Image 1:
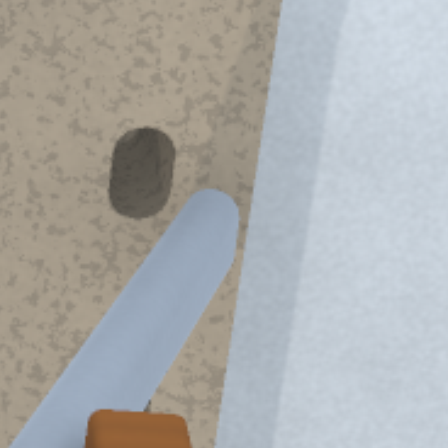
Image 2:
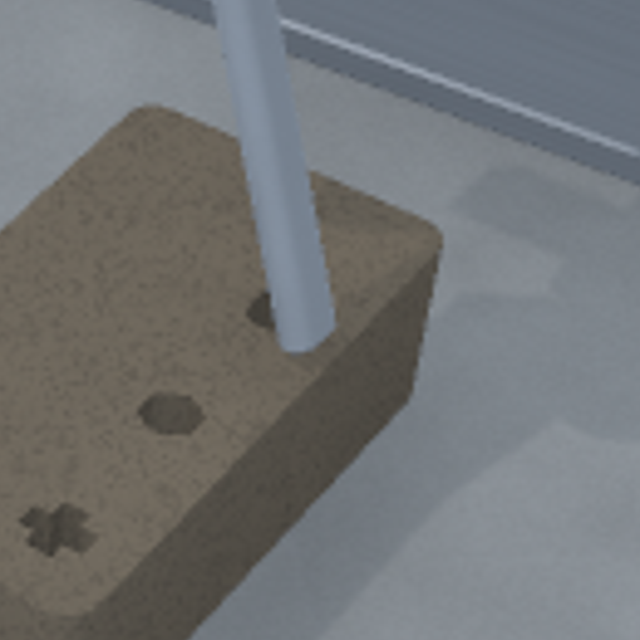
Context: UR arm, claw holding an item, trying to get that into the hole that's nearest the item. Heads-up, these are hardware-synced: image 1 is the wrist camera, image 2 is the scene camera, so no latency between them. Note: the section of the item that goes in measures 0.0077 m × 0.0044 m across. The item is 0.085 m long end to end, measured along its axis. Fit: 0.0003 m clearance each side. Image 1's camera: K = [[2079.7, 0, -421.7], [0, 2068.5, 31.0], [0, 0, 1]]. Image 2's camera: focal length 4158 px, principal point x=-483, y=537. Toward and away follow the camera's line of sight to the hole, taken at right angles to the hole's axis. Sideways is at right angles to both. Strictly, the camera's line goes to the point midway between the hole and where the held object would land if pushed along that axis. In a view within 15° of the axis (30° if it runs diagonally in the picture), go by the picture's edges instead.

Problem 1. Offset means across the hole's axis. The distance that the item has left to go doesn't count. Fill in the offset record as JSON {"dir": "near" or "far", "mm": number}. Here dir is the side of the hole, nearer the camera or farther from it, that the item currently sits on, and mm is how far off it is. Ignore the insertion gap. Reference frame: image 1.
{"dir": "far", "mm": 6.4}
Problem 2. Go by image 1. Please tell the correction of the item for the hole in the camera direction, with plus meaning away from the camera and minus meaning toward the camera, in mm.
-6.4 mm
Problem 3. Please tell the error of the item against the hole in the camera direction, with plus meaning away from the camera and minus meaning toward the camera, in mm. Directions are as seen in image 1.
+6.4 mm
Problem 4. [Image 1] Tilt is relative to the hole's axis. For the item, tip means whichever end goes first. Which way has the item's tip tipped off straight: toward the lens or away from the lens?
Away from the lens, by 13°.
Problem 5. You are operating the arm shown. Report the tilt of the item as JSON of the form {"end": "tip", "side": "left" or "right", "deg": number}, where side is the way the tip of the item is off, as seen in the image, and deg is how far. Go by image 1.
{"end": "tip", "side": "right", "deg": 17}
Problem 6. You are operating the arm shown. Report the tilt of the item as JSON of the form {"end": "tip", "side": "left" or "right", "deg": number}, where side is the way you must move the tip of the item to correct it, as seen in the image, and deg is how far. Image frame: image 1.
{"end": "tip", "side": "left", "deg": 17}
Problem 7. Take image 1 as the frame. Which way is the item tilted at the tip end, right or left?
Right
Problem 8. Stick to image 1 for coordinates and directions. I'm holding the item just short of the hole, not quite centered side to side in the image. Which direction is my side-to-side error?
Rightward.
